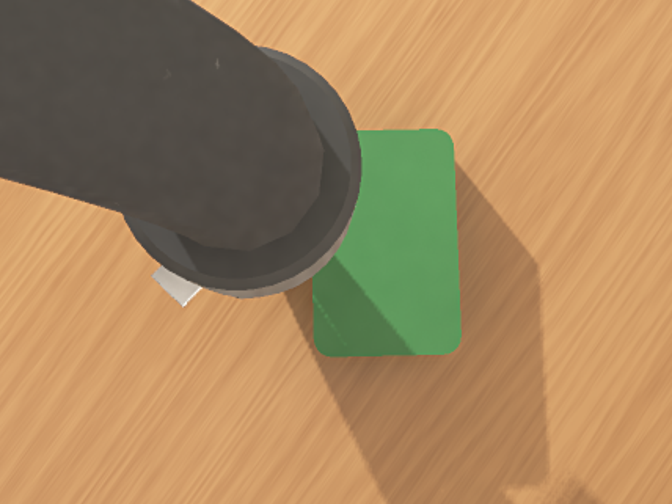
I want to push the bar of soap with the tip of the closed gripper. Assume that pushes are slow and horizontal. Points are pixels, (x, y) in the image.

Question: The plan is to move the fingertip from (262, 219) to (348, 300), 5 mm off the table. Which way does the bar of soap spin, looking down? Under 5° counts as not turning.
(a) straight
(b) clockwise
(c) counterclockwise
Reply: c
